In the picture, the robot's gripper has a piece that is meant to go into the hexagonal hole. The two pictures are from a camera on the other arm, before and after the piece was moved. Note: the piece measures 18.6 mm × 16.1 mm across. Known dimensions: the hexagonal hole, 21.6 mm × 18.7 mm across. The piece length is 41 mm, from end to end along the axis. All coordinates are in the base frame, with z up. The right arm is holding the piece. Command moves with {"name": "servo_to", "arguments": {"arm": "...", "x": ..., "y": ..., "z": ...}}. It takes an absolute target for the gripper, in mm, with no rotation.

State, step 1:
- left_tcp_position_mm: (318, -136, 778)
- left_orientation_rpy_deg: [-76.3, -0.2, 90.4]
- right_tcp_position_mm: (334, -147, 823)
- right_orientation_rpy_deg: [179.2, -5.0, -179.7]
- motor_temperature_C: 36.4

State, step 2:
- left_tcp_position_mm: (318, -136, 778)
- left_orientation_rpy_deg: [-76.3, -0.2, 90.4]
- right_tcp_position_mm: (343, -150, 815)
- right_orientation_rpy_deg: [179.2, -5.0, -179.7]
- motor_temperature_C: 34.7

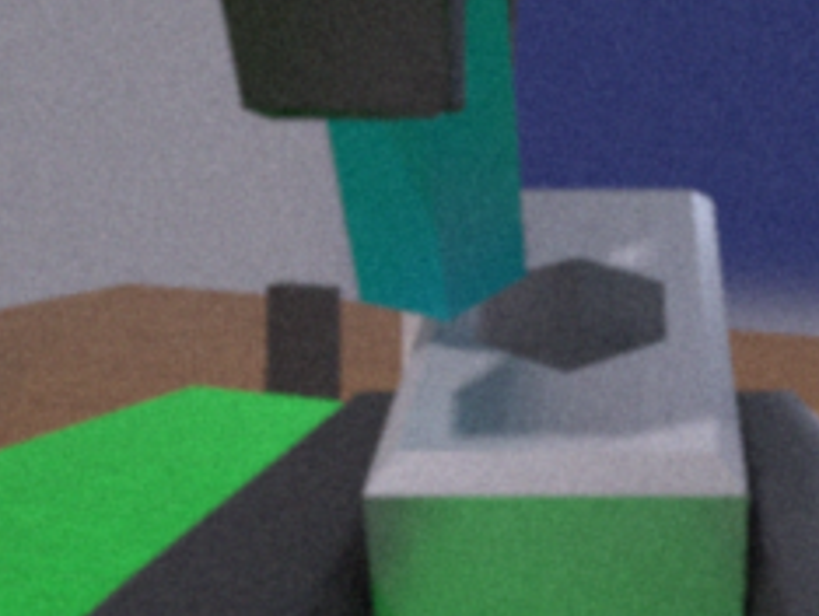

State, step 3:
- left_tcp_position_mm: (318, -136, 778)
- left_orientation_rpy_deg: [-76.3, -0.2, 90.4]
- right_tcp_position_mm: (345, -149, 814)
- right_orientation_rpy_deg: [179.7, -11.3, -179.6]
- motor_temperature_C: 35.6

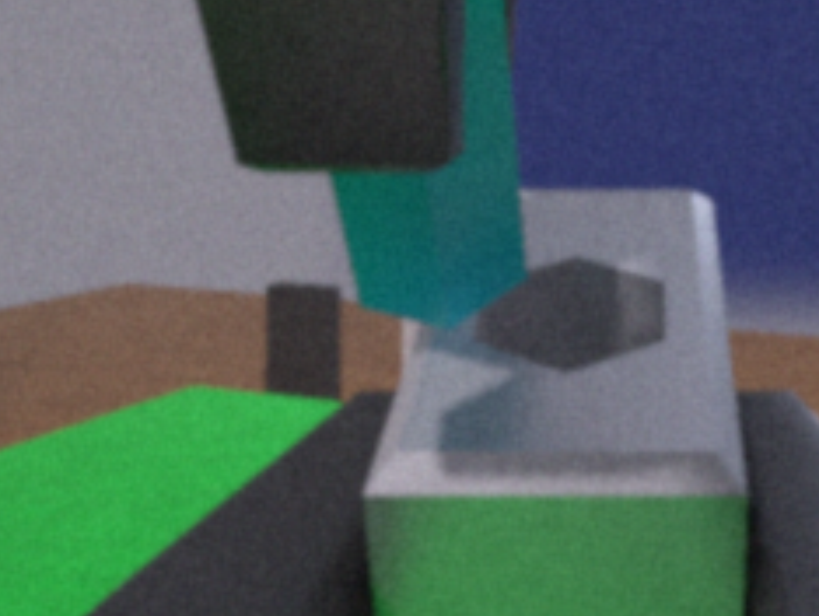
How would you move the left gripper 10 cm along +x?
{"name": "servo_to", "arguments": {"arm": "left", "x": 418, "y": -136, "z": 778}}
